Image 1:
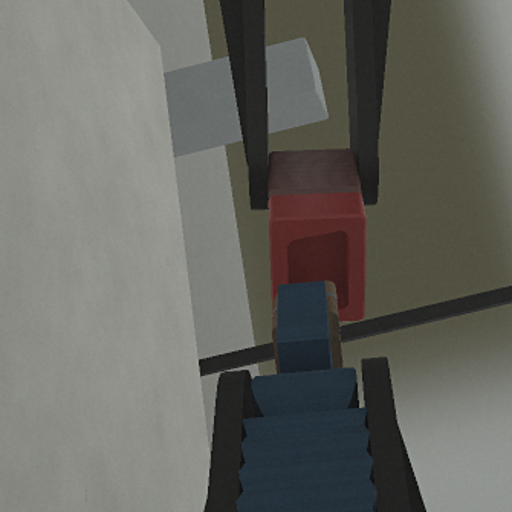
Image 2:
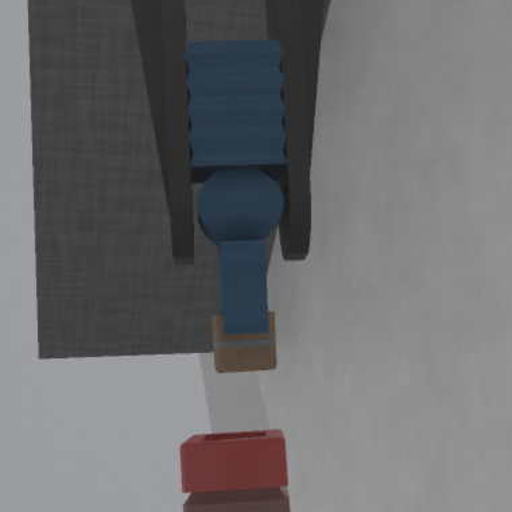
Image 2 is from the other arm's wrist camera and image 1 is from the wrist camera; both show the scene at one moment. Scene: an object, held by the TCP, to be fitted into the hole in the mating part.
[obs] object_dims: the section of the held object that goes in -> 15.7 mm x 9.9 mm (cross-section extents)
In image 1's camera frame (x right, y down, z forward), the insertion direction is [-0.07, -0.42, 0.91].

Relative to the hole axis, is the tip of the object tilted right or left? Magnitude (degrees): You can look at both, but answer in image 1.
Right, 1°
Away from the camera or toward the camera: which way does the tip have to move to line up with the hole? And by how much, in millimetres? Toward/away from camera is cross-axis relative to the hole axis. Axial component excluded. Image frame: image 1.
Toward, 1.7 mm
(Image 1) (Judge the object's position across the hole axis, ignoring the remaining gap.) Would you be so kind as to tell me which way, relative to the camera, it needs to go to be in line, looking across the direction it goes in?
Toward the camera
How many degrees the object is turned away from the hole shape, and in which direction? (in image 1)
4° counterclockwise
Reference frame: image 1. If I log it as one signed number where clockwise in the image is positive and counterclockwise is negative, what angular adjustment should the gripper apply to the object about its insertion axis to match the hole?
4°
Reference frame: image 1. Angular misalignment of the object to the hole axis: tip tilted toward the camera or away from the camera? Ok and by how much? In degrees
Away, 5°
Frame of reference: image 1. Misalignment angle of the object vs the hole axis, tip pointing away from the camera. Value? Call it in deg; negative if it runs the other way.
5
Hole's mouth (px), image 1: (318, 272)
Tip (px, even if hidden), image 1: (307, 323)
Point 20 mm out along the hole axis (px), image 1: (325, 354)
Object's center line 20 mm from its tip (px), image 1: (309, 408)
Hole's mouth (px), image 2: (234, 435)
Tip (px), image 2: (244, 368)
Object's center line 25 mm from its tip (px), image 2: (238, 217)
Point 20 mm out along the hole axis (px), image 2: (227, 312)
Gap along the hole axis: 10.8 mm
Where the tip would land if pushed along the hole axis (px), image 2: (248, 434)
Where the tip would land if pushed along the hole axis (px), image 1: (305, 281)
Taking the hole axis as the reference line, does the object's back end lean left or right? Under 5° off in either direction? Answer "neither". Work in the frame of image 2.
neither
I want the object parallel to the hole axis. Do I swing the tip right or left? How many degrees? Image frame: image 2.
Right, 1°
